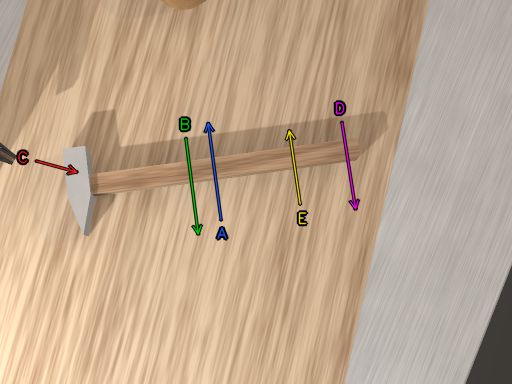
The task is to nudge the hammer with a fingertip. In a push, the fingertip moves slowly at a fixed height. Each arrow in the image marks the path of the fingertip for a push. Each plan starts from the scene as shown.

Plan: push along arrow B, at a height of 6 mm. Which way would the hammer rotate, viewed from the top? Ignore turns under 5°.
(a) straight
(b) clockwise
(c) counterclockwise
b

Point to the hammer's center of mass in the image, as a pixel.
[104, 180]

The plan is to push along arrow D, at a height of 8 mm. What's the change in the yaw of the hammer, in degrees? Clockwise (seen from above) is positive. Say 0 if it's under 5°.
16
